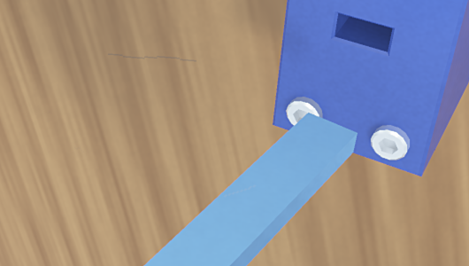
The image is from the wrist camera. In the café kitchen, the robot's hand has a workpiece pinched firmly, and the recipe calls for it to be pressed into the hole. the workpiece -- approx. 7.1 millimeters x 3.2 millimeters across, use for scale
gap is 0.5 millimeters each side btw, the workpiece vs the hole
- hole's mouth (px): (361, 33)
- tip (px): (331, 131)
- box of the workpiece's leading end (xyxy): [305, 111, 358, 151]
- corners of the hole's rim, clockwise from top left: (337, 14), (391, 29), (386, 53), (333, 37)
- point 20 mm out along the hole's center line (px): (310, 107)
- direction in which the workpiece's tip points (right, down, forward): [0.63, -0.44, 0.64]
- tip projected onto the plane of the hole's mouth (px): (379, 57)
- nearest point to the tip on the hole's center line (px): (312, 105)
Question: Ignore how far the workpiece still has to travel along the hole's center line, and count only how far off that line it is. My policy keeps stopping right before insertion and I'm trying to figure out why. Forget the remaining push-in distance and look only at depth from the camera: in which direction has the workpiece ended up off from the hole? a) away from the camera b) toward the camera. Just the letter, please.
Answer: a
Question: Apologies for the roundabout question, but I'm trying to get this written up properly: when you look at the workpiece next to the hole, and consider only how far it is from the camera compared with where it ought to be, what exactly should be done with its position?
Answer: Move it closer to the camera
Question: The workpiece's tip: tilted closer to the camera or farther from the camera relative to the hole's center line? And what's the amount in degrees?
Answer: farther, 1°
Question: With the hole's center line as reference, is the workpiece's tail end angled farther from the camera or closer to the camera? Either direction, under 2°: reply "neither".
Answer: neither
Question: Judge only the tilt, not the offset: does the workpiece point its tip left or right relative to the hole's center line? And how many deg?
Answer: right, 8°
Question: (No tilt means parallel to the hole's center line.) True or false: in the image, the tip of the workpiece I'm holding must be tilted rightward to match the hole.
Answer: False
